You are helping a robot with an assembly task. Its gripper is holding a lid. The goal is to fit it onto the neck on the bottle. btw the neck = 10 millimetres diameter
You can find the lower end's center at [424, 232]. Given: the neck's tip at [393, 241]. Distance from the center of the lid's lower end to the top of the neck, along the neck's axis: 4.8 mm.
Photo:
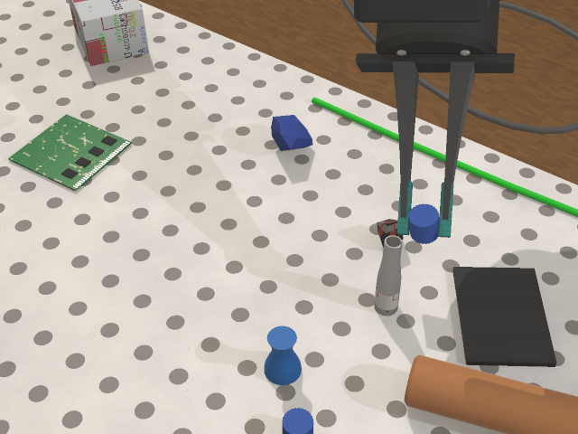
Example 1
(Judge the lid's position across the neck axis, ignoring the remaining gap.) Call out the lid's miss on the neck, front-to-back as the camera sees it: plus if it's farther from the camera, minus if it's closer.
+5.5 mm
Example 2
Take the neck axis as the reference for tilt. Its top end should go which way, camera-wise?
Away from the camera.
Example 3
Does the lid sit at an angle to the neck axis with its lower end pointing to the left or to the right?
right
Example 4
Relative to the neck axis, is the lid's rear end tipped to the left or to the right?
left
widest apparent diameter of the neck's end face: 18 px
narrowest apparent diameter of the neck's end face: 13 px
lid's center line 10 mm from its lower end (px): [424, 220]
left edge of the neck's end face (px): [384, 240]
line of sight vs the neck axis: 44 degrees
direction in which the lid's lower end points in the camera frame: [0.17, 0.64, 0.75]
